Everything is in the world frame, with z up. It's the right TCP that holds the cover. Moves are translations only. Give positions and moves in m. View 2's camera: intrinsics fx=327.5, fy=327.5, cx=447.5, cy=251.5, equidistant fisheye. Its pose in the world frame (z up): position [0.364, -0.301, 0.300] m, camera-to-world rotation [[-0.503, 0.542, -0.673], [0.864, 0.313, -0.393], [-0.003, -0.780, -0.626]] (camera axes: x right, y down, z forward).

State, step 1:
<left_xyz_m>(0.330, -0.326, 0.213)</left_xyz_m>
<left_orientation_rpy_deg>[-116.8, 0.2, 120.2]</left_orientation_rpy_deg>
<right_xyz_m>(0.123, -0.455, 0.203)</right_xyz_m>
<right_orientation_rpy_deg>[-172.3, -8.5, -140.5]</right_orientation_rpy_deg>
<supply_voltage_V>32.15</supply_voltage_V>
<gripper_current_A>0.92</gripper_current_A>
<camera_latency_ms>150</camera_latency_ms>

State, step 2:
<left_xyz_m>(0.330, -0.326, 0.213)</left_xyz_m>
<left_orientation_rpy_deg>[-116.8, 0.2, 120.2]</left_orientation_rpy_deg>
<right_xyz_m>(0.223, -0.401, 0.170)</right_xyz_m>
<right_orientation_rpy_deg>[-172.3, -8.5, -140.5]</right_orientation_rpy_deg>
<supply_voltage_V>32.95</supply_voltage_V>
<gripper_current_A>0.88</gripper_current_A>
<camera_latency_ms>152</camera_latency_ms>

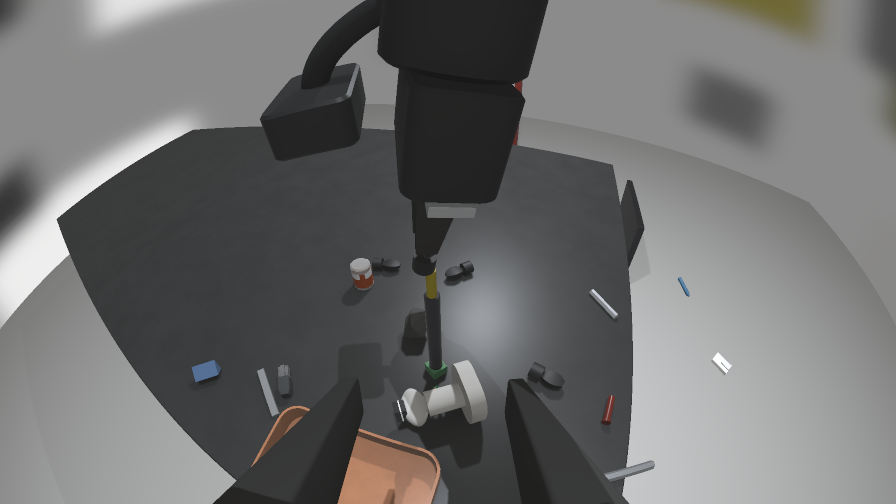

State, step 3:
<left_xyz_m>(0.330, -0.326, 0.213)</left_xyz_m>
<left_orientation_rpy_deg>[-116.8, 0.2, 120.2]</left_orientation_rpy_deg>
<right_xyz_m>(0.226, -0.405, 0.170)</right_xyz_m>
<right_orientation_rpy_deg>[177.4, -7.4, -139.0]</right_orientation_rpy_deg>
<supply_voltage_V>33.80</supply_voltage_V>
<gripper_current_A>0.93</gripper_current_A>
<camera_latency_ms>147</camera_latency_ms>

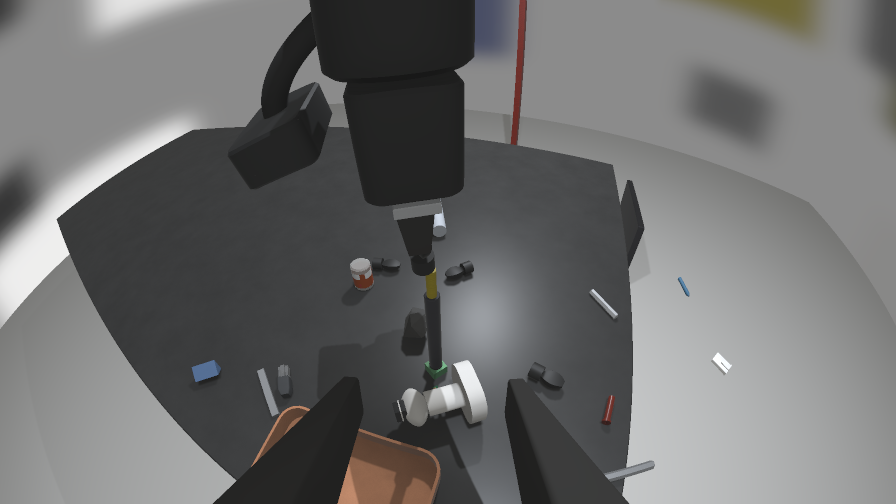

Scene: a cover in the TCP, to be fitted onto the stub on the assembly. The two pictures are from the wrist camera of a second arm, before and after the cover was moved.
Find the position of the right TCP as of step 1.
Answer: (0.123, -0.455, 0.203)
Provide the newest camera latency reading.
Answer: 147 ms
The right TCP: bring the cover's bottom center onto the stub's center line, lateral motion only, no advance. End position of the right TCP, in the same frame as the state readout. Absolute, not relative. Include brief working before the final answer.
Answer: Now at (0.226, -0.405, 0.170)
Move by (-0.003, 0.004, 0.000)
x: 0.226 - 0.003 = 0.223
y: -0.405 + 0.004 = -0.401
z: 0.170 + 0.000 = 0.170
Answer: (0.223, -0.401, 0.170)
